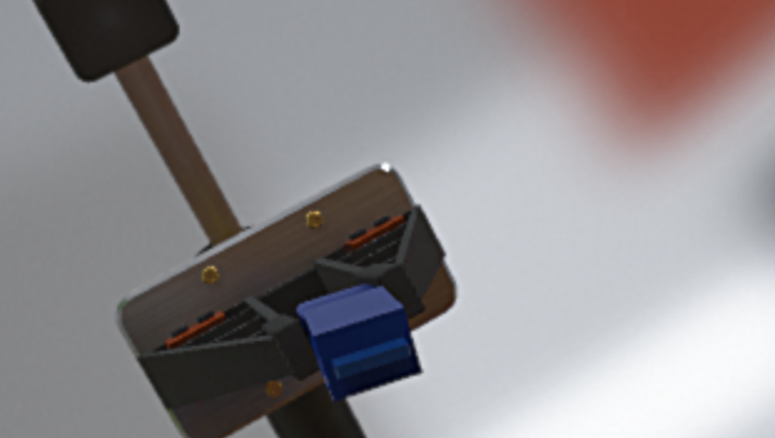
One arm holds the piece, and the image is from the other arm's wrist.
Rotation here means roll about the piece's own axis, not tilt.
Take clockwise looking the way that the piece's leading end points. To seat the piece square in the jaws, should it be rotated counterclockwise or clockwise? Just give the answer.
clockwise

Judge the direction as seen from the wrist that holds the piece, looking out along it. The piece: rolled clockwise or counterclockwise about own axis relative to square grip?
counterclockwise

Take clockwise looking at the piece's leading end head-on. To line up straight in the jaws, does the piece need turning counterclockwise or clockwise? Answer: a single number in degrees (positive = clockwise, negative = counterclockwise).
-11
